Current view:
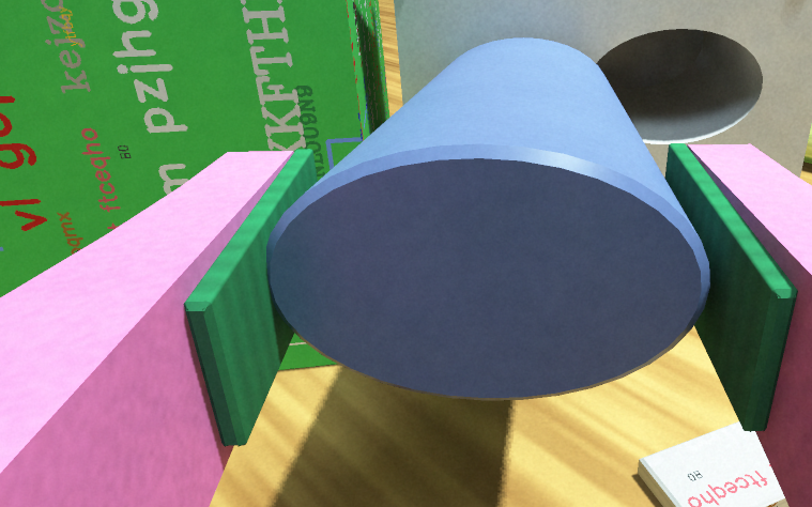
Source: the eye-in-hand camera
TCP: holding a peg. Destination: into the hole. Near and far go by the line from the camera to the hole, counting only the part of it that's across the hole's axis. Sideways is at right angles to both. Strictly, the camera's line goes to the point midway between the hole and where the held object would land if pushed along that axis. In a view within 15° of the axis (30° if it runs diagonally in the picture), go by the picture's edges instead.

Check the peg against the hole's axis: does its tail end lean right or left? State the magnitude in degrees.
0.5° left

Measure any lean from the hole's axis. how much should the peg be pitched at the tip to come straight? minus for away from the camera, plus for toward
+8.8°

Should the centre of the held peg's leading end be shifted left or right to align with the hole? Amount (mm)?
29 mm right

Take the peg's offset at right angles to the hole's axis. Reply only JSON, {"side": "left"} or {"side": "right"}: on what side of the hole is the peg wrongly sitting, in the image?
{"side": "left"}

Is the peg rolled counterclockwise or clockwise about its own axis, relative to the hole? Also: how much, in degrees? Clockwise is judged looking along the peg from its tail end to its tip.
0.3° clockwise

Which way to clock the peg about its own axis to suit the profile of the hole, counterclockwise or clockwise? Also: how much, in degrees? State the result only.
0.3° counterclockwise

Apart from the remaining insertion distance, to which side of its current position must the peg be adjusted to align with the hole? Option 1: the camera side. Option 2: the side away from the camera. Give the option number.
2

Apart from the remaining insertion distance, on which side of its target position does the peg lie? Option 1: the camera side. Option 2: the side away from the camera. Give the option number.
1
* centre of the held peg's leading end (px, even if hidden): [523, 92]
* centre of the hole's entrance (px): [673, 89]
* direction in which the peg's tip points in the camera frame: [0.05, -0.36, 0.93]
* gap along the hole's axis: 3 mm
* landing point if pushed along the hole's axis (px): [522, 88]
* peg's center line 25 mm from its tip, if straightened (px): [529, 131]
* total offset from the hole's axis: 34 mm
